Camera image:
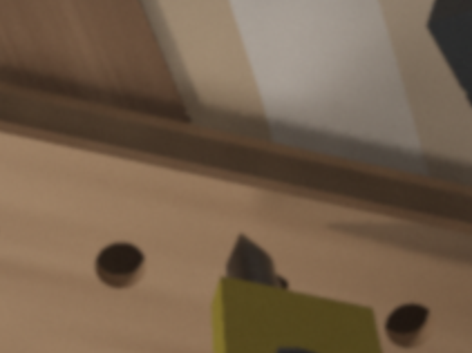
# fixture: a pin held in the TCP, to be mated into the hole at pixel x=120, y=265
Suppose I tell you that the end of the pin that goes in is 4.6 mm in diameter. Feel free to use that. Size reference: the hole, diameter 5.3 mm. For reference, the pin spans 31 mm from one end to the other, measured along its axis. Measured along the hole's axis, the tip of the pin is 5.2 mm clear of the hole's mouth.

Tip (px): (241, 236)
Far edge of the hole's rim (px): (123, 288)
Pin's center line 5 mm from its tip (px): (247, 259)
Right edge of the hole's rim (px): (146, 262)
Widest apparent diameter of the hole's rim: 52 px
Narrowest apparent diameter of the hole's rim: 46 px
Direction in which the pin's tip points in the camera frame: [-0.06, -0.24, 0.97]
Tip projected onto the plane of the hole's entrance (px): (236, 213)
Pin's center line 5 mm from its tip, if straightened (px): (246, 261)
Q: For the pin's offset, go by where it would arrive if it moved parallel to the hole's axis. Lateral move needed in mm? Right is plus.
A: -12.4 mm
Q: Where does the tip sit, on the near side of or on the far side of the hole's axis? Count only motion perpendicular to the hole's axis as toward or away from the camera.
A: Near side
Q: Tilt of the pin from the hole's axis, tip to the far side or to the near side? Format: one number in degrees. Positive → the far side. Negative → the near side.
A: 2
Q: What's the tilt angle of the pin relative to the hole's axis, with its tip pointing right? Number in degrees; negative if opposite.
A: -1
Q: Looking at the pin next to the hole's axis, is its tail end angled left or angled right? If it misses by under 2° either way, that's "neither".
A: neither
